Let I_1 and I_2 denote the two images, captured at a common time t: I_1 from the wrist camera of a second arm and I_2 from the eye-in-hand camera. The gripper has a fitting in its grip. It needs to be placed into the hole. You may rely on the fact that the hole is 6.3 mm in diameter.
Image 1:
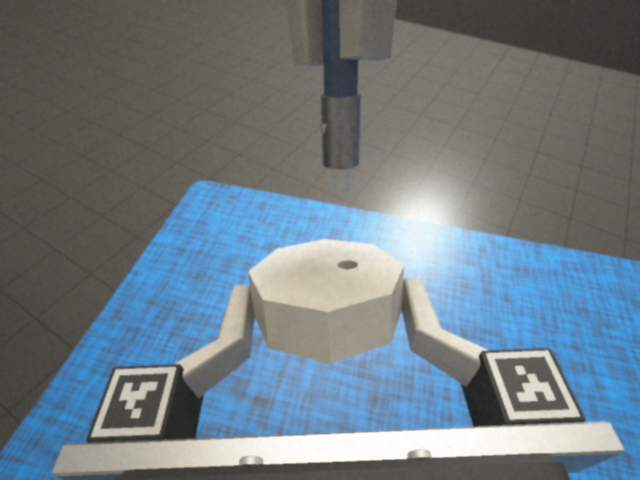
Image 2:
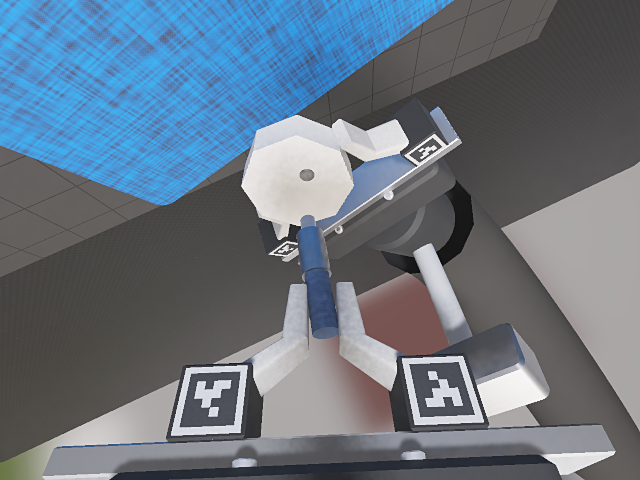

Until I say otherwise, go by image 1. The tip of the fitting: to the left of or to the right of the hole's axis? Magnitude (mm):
1 mm left

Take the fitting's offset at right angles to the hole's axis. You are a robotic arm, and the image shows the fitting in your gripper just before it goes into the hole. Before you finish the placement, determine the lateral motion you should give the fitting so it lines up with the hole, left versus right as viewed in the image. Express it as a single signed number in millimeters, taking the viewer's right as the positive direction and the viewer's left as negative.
+1 mm

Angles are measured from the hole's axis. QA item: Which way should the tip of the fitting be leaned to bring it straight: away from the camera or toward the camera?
The tip should be leaned 8° toward the camera.

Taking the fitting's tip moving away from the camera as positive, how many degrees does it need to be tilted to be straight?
-8°

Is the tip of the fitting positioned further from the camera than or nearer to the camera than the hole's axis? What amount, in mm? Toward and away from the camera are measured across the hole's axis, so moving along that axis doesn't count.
2 mm nearer

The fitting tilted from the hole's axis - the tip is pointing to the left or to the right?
Left
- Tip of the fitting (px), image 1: (340,189)
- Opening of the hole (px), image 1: (347,264)
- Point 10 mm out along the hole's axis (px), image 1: (347,234)
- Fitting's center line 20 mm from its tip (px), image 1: (340,114)
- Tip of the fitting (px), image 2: (307,219)
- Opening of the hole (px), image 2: (306,175)
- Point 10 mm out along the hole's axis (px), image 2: (307,190)
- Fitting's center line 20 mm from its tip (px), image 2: (314,263)
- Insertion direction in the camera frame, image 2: [-0.03, -0.73, 0.69]
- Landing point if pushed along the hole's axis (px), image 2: (307,179)
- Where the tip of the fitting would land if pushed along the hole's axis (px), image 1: (343,267)
